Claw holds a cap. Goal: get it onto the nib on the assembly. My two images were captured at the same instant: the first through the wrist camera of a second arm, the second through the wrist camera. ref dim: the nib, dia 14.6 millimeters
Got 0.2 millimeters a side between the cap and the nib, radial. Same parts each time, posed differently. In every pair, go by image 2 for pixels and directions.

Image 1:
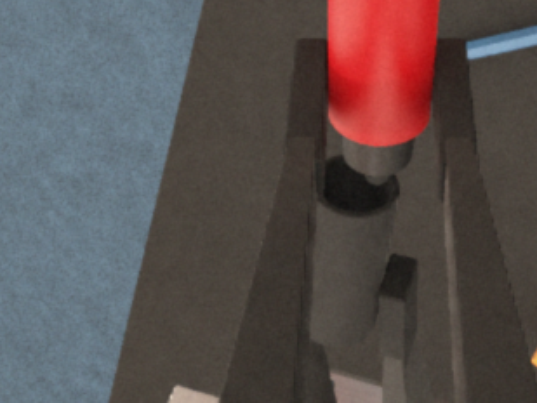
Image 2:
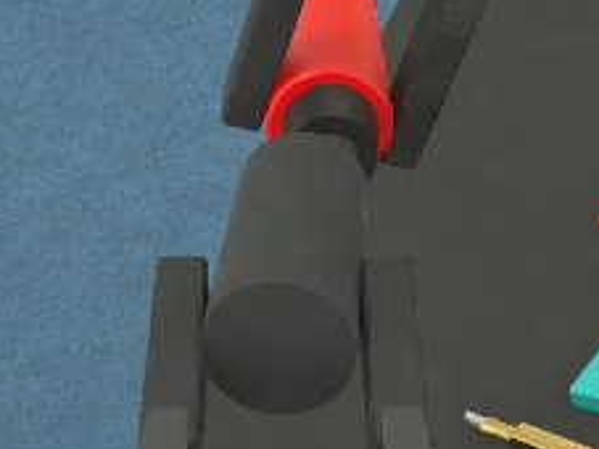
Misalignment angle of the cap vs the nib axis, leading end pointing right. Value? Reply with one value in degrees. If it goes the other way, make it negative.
5
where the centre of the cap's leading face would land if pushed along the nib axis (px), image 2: x=302, y=178

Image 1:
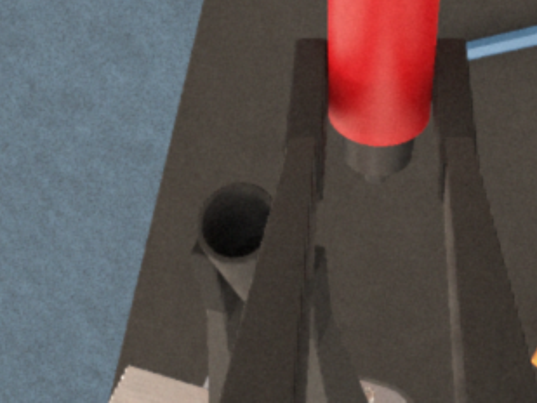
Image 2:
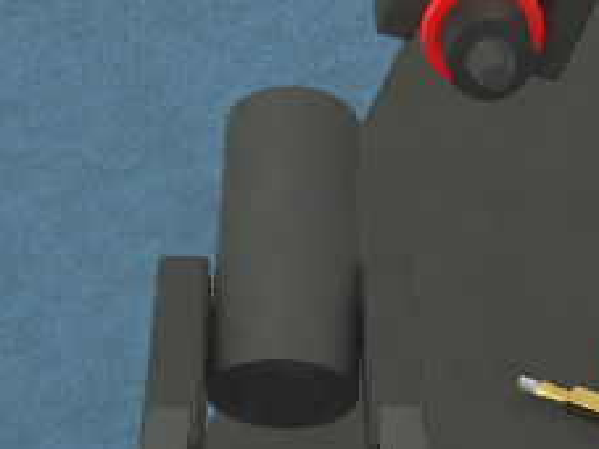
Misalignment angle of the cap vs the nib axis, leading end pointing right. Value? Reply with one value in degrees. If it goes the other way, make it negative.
7
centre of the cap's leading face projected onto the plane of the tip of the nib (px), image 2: x=291, y=64

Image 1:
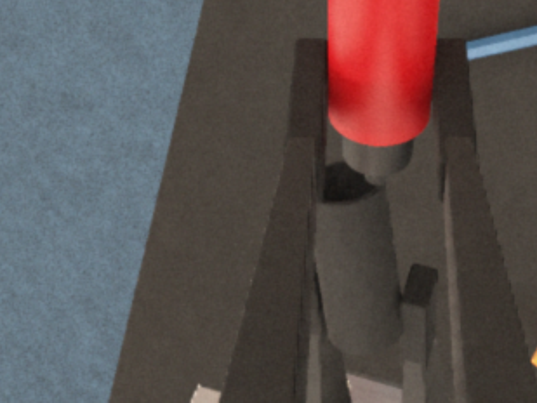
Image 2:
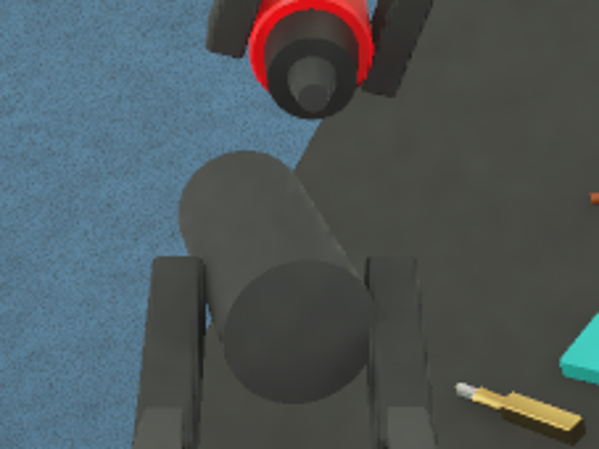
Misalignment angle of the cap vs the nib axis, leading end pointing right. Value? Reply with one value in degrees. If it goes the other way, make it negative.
-11
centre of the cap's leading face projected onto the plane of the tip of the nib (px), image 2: x=244, y=163

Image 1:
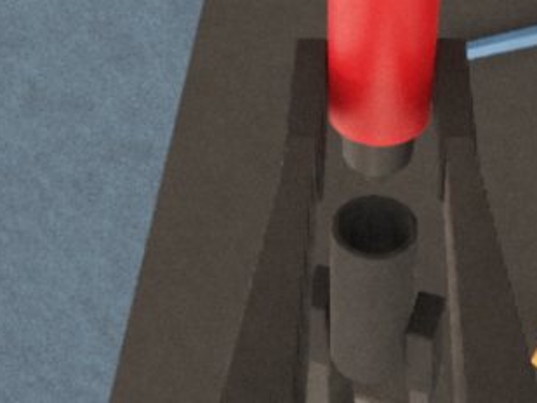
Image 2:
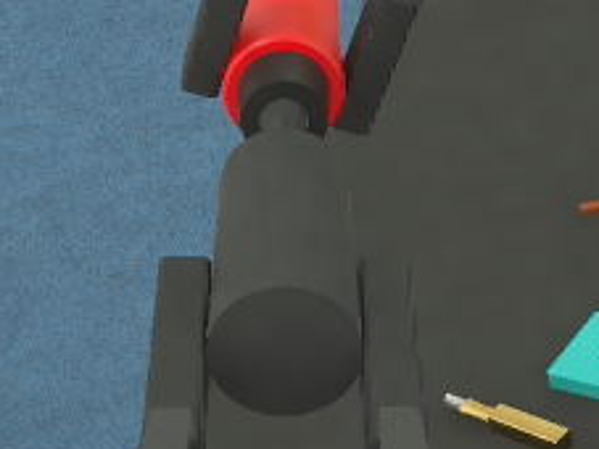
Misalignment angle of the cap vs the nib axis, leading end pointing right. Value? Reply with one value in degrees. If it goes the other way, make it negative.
0
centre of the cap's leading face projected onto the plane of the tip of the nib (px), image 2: x=284, y=140

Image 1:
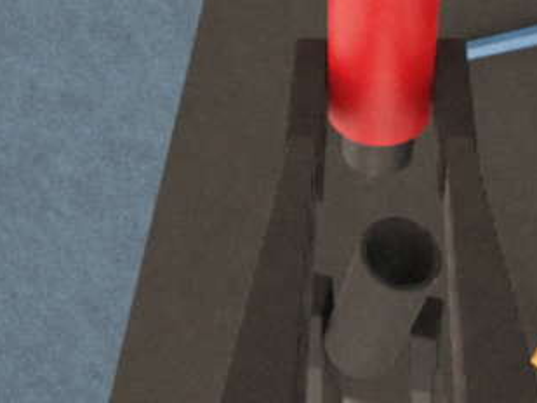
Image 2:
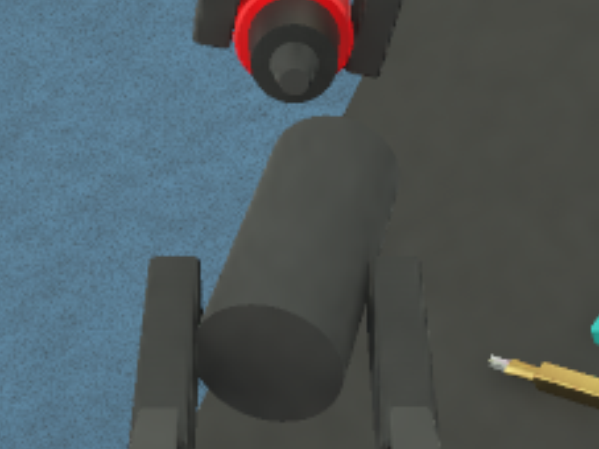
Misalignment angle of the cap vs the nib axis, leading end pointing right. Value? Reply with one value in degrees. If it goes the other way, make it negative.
14
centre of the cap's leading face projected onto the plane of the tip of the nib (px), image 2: x=330, y=97

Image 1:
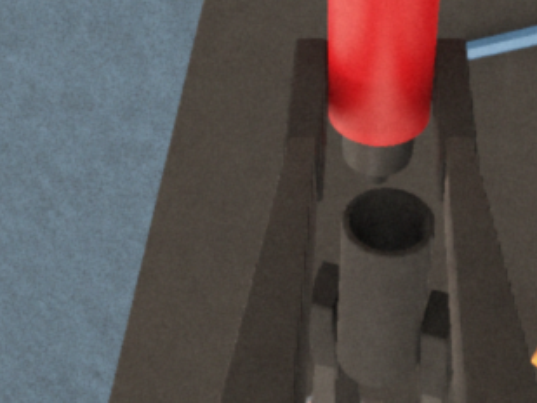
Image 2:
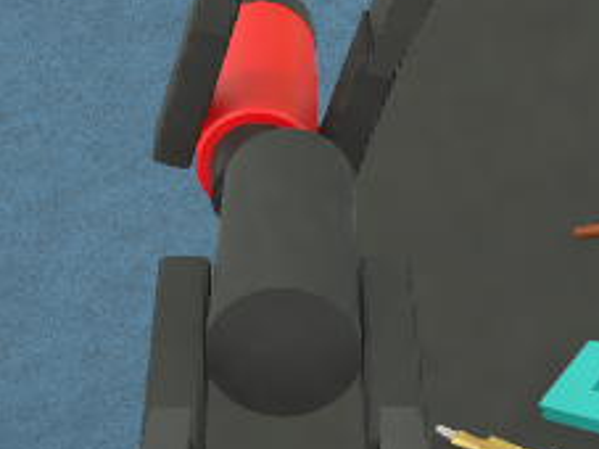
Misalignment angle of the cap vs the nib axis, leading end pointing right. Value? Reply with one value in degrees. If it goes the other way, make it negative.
1
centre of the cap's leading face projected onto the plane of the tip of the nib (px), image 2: x=289, y=173
